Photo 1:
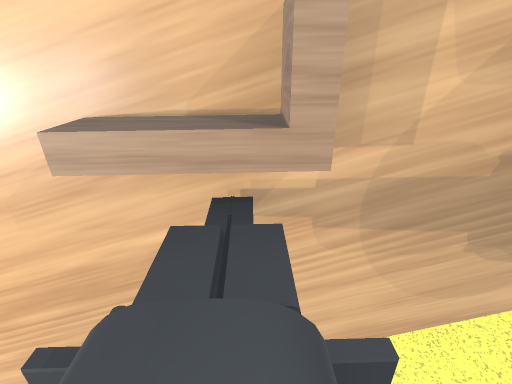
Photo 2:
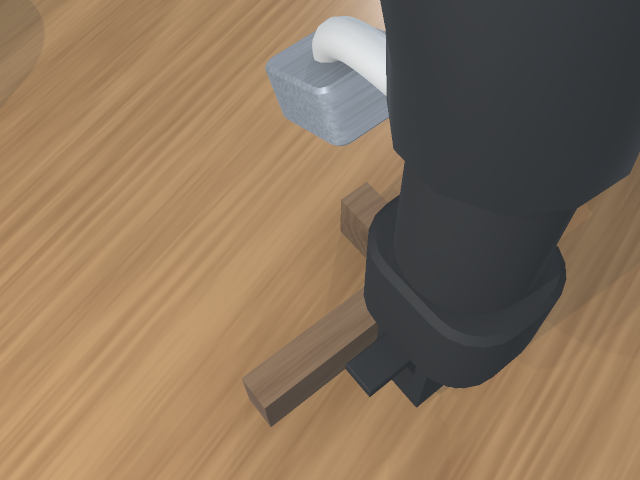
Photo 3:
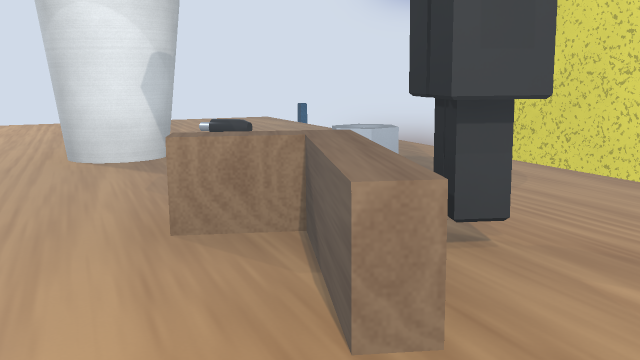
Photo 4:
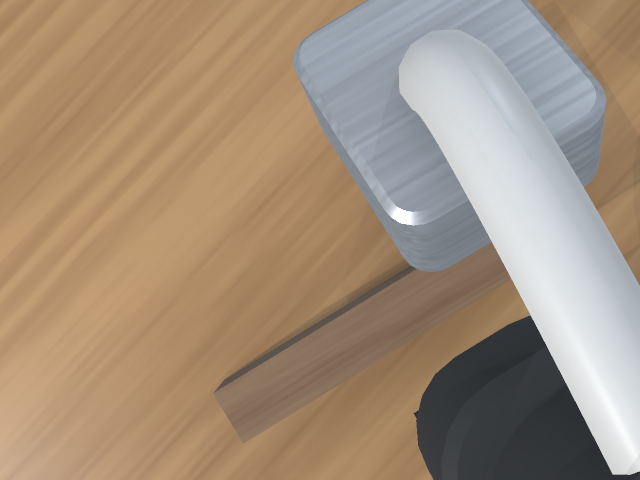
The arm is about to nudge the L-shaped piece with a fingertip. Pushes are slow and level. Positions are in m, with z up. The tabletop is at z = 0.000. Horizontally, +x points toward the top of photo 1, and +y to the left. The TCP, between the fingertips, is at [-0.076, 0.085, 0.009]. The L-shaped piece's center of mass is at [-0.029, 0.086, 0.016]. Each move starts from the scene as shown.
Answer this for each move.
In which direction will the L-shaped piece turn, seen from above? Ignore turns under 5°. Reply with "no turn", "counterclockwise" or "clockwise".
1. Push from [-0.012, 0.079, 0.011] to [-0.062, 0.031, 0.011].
clockwise
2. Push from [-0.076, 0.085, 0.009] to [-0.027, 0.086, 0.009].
no turn
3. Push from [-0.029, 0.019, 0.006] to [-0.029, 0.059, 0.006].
no turn
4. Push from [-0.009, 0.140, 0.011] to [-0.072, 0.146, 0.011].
counterclockwise
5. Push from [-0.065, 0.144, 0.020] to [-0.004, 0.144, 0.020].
clockwise
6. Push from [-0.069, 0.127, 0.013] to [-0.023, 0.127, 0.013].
clockwise
